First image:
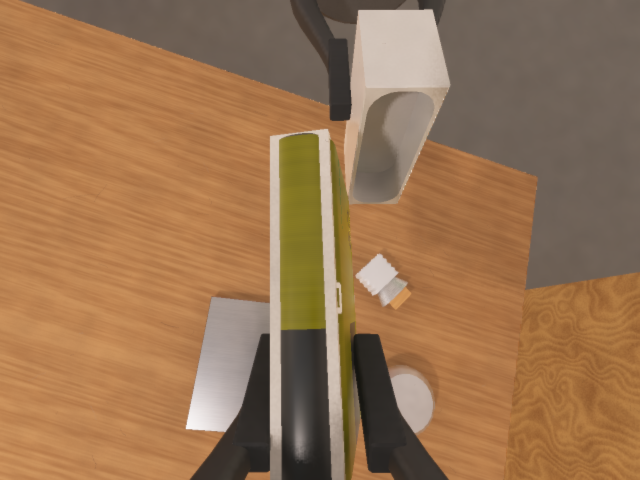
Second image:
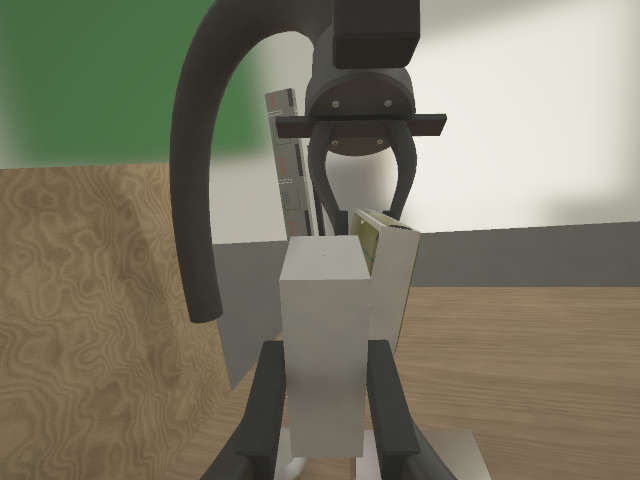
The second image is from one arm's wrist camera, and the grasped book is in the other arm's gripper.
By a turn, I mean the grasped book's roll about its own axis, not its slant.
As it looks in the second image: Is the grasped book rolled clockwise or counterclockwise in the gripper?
clockwise
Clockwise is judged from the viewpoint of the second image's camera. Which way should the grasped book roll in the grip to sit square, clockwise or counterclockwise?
counterclockwise
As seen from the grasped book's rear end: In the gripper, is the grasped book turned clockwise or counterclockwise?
counterclockwise
